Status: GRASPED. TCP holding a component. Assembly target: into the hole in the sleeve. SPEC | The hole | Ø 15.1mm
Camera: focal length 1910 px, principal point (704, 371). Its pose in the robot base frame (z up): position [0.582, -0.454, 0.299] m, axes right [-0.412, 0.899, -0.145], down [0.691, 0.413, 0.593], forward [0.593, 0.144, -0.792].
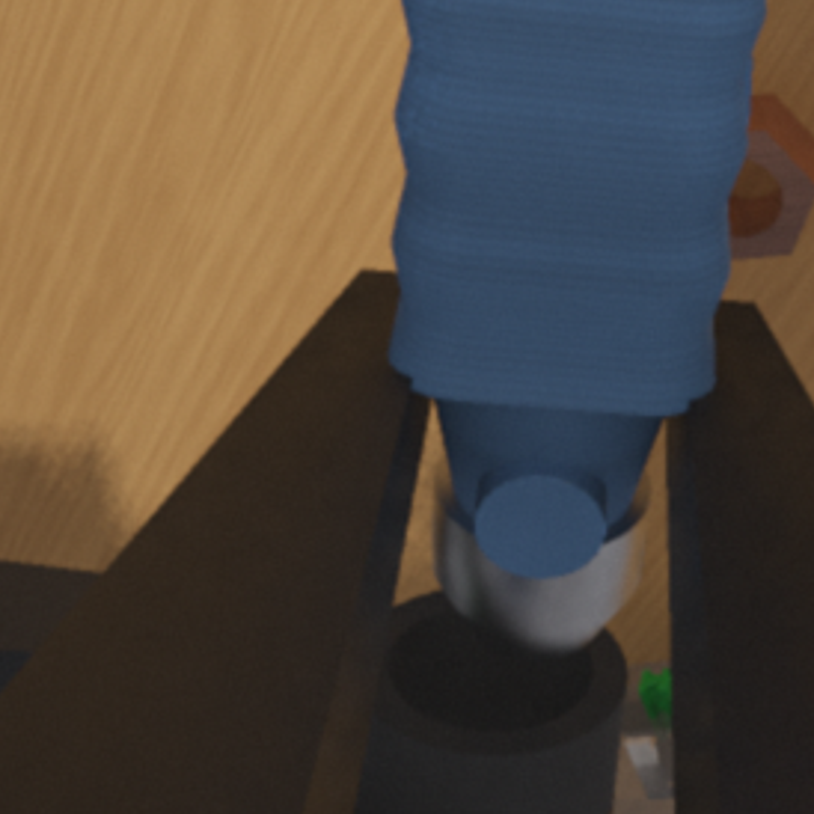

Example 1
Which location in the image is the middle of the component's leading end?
(532, 618)
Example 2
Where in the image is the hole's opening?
(491, 665)
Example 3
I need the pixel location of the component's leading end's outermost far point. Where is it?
(535, 577)
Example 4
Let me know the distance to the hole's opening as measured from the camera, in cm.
14.4 cm
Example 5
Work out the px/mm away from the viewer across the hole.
8.4
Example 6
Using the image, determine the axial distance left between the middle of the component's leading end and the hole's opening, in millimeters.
5.5
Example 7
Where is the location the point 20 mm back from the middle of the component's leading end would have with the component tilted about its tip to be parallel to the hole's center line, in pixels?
(552, 376)
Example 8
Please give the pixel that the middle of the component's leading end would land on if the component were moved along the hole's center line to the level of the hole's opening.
(527, 679)
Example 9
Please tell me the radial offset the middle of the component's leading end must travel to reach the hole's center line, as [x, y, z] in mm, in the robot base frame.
[1.1, -2.7, -0.9]
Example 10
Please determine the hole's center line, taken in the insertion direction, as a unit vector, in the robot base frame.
[0.93, 0.33, 0.16]
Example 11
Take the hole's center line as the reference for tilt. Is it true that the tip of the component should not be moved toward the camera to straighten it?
No
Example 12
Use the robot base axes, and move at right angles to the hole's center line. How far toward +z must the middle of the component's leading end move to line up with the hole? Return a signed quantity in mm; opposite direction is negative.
-0.9
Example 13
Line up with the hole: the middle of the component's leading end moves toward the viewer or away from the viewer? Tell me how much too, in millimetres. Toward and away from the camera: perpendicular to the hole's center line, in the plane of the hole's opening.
1.4 mm away
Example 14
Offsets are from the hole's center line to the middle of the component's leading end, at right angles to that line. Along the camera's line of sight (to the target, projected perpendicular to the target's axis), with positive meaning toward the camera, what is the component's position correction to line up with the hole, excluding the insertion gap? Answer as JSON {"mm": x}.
{"mm": -1.4}
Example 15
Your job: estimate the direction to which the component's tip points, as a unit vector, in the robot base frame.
[0.95, 0.32, 0.06]
